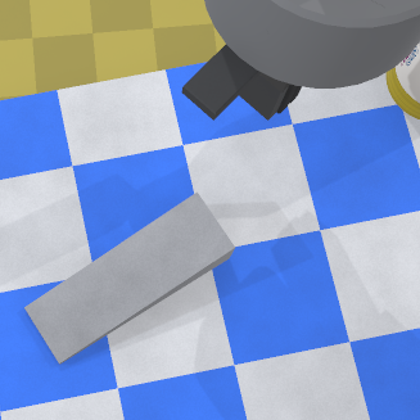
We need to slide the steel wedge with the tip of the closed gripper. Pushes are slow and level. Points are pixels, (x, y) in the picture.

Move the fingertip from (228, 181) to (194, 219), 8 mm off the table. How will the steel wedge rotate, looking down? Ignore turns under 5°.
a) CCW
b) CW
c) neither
c
